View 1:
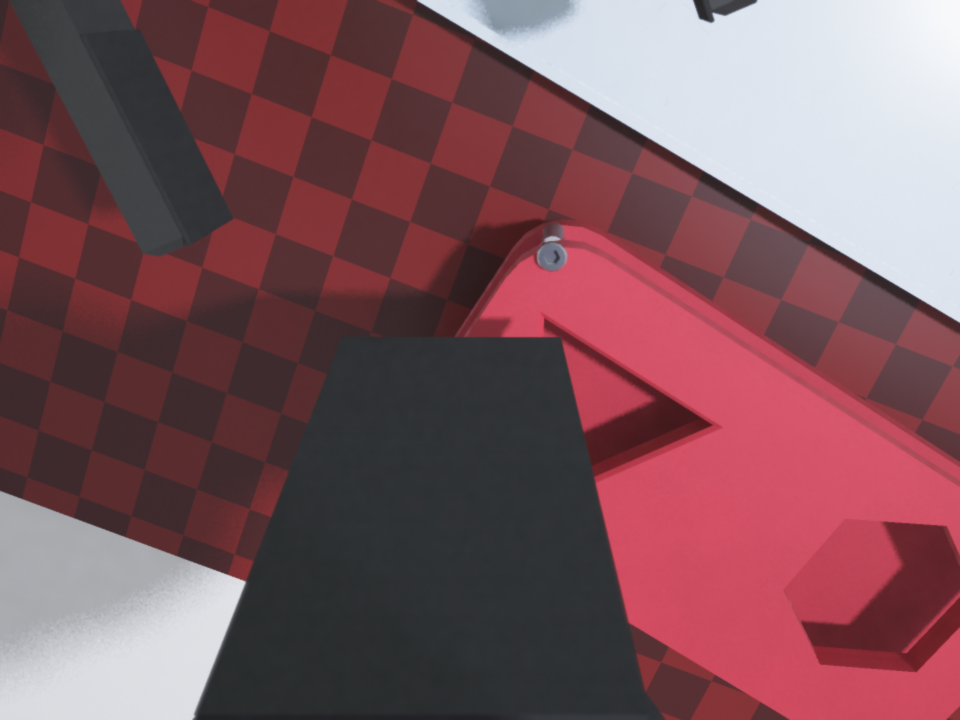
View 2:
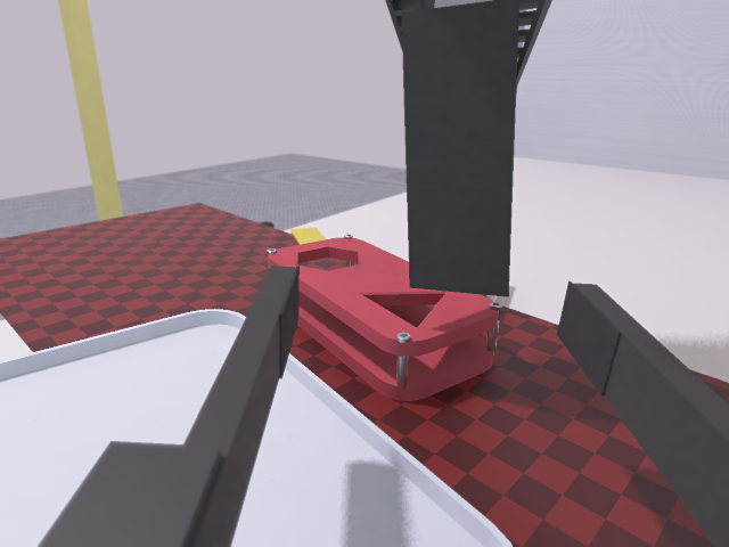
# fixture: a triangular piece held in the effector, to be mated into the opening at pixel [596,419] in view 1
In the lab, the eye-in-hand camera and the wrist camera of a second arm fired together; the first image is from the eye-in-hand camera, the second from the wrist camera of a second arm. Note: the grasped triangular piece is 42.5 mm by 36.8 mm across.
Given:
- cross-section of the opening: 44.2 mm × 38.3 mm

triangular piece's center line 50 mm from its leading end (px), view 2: [464, 168]
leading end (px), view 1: [451, 395]
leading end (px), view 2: [463, 282]
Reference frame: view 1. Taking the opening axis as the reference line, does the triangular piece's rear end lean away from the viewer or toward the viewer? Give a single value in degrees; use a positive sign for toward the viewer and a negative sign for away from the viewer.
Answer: -1
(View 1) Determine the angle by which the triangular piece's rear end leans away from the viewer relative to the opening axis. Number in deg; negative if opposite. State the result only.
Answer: +1
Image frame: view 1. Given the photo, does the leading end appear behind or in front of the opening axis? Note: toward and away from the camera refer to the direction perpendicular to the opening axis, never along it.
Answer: in front
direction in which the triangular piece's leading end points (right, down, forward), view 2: [0.06, 0.95, 0.32]
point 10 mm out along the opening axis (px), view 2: [408, 284]
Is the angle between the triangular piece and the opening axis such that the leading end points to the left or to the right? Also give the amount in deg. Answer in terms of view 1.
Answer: left, 5°
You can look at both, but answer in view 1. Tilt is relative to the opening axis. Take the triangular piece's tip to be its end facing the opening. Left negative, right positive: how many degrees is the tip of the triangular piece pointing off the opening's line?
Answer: -5°
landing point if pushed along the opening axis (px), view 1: [462, 361]
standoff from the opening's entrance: 21 mm
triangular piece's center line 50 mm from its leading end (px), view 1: [443, 519]
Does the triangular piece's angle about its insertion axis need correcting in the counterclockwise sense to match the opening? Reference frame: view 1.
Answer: No.
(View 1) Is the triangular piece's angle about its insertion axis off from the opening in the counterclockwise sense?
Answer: Yes.
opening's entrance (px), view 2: [407, 302]
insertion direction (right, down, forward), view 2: [-0.01, 0.93, 0.37]
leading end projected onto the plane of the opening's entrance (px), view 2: [460, 324]
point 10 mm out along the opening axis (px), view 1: [597, 437]
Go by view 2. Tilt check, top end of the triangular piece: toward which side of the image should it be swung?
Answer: Right
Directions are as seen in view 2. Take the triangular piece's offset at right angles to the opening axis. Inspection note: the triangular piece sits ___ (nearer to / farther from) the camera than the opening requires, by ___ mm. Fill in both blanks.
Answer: Nearer to, 19 mm
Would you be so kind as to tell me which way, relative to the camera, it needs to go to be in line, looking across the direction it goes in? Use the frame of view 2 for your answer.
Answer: Away from the camera
